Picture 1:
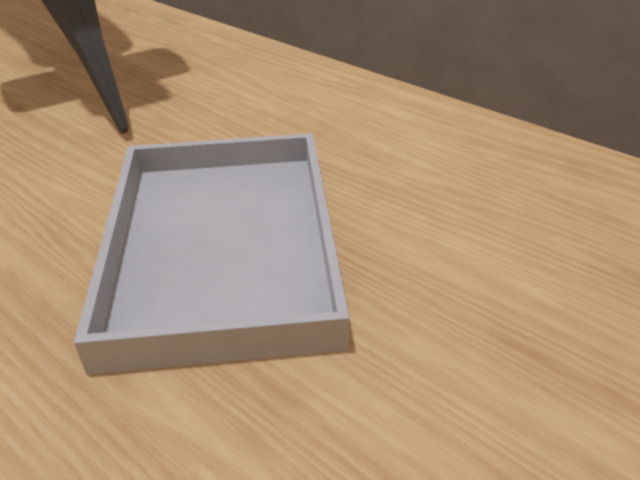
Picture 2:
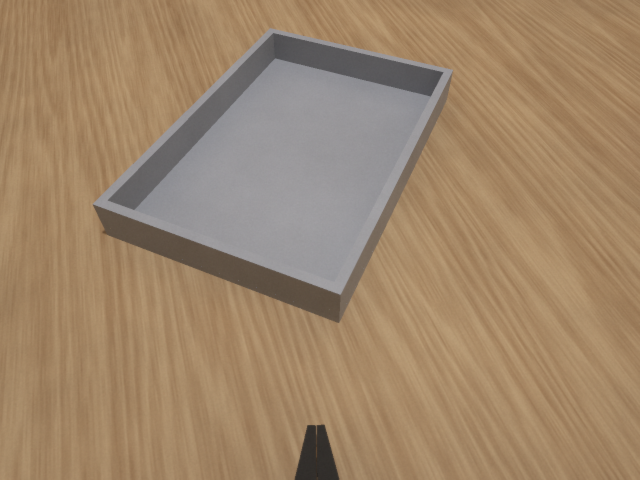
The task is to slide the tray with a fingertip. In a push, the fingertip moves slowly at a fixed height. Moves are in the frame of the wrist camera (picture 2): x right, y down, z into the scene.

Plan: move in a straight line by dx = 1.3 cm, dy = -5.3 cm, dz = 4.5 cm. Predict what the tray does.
It slides, and turns counterclockwise by about 5° (seen from above).
